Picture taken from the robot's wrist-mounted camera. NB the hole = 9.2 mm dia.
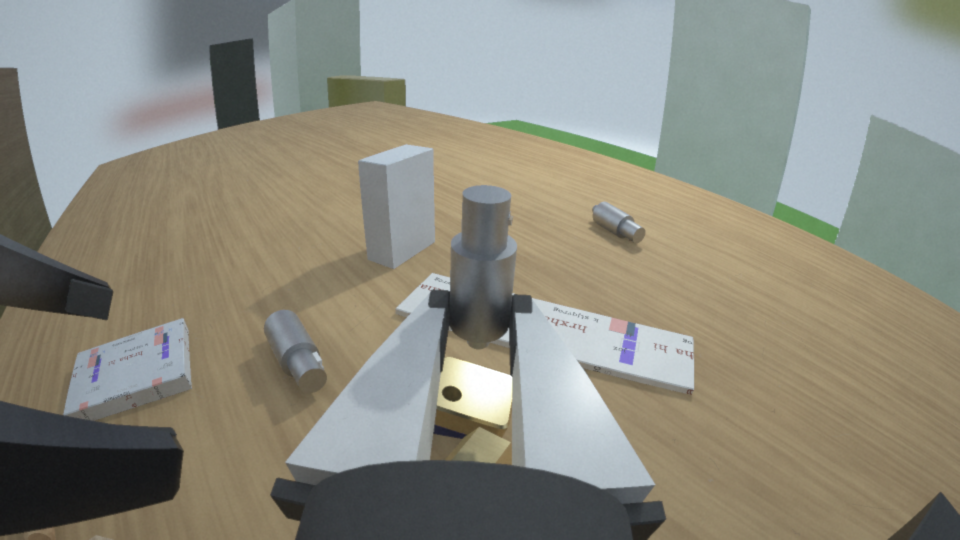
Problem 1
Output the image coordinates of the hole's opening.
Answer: x=452, y=393
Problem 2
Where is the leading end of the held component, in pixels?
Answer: x=478, y=342
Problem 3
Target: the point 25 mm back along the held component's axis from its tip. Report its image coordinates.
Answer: x=481, y=289
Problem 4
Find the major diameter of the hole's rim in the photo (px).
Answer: 21 px
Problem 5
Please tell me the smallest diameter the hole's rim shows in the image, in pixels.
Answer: 16 px
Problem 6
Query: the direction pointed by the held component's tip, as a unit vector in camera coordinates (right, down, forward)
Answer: [-0.05, 0.84, 0.53]
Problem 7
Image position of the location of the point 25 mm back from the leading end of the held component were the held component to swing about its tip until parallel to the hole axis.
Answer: x=496, y=292
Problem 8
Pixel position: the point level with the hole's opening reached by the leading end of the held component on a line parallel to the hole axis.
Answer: x=460, y=391
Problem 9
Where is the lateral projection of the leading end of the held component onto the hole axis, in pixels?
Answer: x=469, y=344
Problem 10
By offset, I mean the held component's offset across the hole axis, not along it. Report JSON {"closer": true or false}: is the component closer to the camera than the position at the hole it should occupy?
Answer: {"closer": false}
